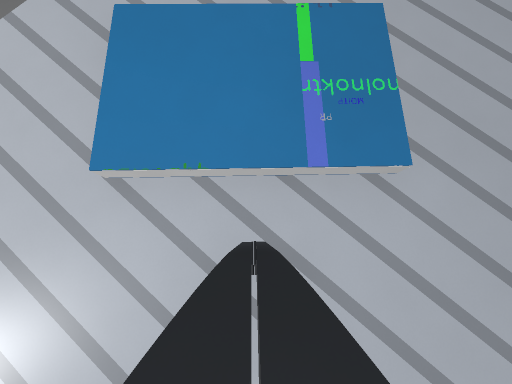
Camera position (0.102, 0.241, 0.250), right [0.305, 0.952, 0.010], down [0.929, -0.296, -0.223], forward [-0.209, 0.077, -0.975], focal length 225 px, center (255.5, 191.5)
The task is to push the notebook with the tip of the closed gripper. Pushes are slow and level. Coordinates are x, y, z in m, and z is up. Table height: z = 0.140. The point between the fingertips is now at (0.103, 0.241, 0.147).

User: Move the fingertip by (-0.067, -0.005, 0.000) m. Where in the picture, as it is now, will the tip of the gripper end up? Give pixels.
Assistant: (203, 120)

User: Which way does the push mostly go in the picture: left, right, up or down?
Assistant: up

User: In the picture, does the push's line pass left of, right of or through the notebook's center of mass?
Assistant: Left of it

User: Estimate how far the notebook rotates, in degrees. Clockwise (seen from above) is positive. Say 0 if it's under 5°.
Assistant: 16
